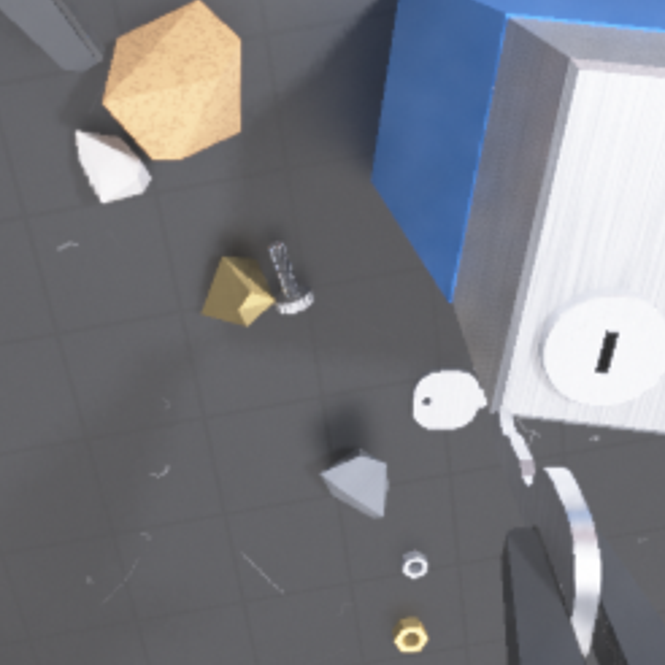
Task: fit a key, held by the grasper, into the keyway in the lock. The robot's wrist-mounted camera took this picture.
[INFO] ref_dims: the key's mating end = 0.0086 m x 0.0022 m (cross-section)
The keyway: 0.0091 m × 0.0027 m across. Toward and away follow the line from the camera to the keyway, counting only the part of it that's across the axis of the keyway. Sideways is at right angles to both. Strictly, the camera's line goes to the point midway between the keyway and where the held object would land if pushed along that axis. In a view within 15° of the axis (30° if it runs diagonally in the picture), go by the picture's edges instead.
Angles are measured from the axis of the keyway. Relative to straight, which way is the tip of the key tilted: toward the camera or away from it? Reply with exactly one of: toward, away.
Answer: toward

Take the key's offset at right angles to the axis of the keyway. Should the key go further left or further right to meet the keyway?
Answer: right

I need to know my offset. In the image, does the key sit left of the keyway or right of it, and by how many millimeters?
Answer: Left of it, 23.1 mm

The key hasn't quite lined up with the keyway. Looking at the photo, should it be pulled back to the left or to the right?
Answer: It should be pulled back to the right.

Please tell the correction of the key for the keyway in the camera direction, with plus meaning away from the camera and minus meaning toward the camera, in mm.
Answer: -1.0 mm

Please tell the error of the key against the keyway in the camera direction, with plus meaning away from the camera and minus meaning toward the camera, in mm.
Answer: +1.0 mm
